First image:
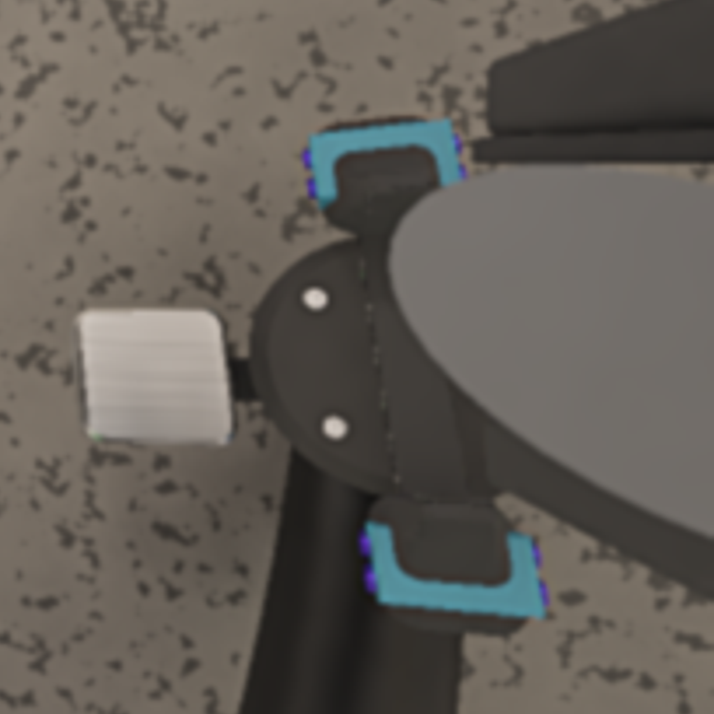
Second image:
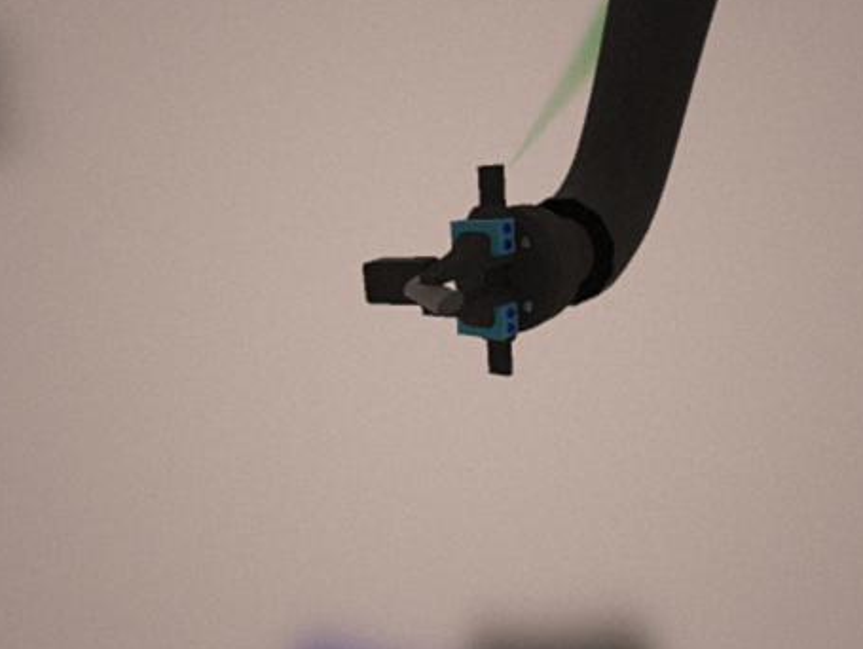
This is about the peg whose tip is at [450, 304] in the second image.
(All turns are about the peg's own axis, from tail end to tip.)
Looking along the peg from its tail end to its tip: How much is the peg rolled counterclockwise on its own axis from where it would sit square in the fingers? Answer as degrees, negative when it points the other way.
-29.8
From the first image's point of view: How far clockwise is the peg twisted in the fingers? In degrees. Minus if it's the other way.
+29.8
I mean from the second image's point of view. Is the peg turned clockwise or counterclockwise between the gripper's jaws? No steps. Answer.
counterclockwise
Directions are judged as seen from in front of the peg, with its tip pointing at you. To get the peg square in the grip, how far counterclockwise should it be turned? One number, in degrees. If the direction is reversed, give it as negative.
-29.8
